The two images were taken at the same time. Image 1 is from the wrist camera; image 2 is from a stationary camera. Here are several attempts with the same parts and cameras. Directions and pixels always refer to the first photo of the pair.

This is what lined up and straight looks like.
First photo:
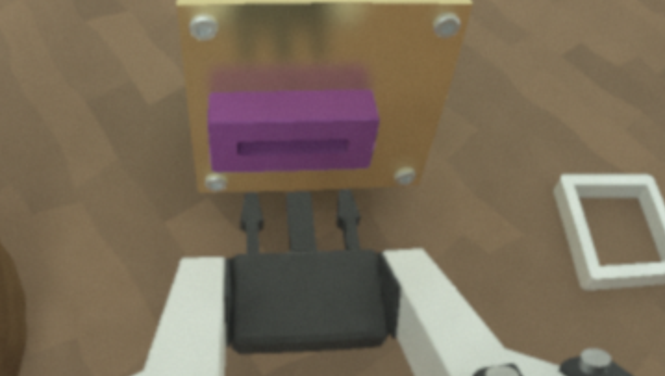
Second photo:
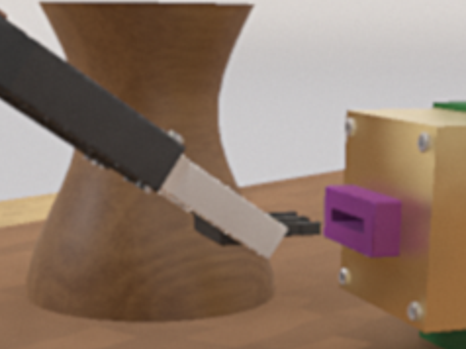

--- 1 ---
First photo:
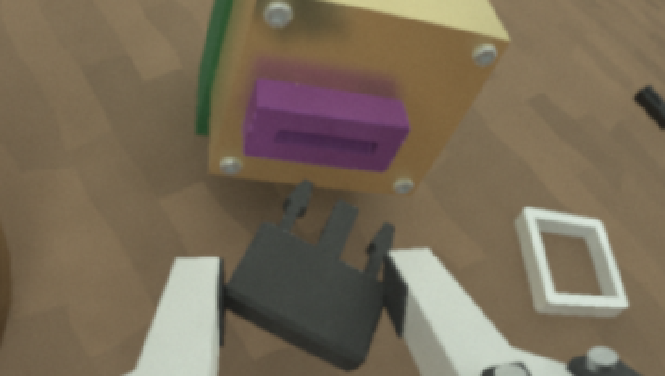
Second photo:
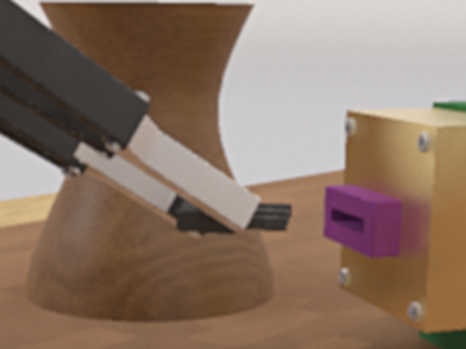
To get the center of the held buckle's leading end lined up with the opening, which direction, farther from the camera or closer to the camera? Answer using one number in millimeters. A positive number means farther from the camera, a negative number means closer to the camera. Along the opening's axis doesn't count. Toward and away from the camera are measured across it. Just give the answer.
+1.7
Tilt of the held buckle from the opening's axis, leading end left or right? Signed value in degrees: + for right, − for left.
+23
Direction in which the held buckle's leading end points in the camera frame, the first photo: [0.40, -0.56, 0.72]
